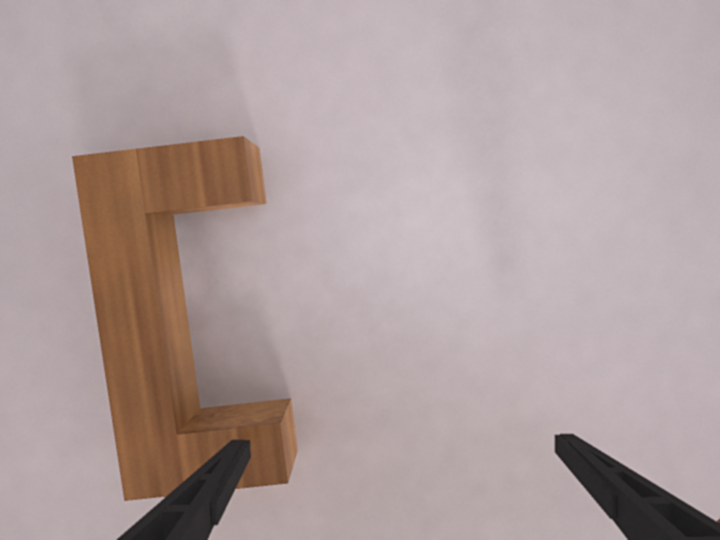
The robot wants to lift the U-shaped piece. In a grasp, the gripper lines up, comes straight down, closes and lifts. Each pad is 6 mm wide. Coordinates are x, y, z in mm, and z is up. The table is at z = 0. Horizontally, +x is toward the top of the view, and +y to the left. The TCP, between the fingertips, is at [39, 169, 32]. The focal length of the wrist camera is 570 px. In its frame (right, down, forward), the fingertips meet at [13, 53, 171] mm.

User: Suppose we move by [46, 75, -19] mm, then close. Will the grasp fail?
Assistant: No

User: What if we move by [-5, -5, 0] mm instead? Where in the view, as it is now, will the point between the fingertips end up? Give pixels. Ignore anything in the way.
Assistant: [420, 462]
